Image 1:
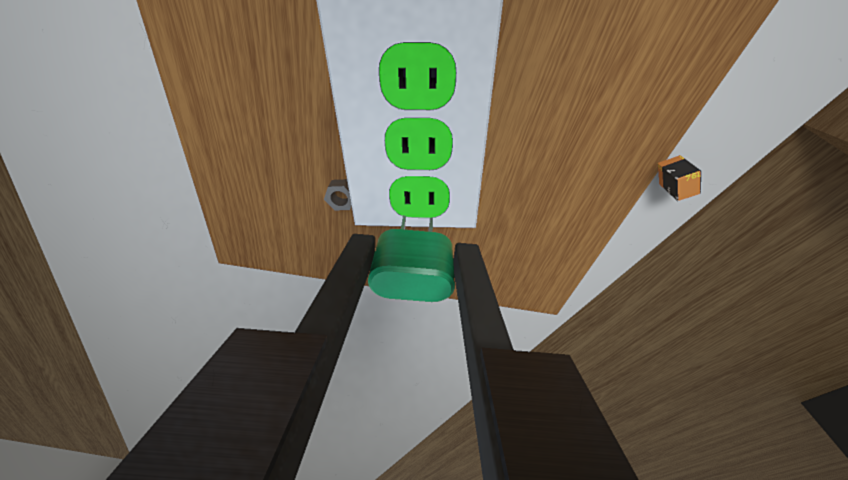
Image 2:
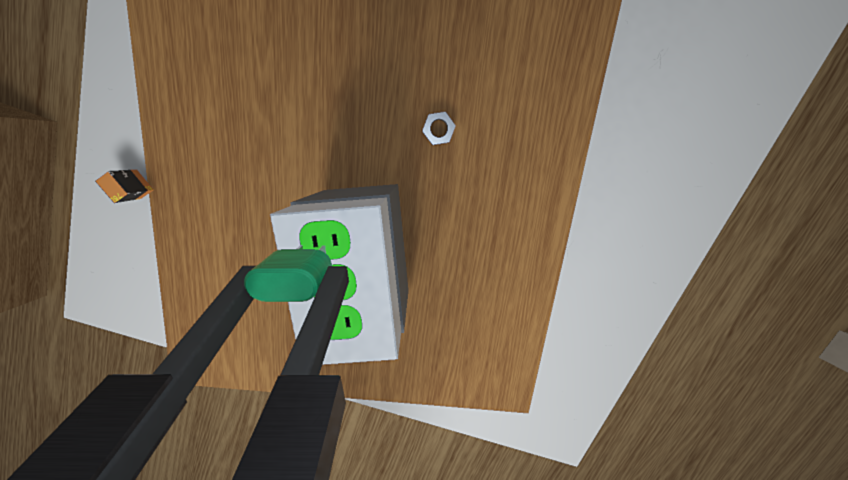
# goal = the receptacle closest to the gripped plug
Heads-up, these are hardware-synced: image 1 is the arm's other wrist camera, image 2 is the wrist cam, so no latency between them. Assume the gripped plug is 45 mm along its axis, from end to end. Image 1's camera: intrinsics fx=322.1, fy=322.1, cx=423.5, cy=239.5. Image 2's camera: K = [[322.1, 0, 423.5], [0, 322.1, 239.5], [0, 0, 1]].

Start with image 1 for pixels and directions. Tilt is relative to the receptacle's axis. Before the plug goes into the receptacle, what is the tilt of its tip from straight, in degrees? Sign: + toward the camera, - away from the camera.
-4°
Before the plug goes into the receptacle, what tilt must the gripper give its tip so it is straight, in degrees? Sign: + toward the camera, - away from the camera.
+4°
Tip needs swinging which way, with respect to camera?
Toward the camera.
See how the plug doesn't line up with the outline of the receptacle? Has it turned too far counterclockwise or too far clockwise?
clockwise
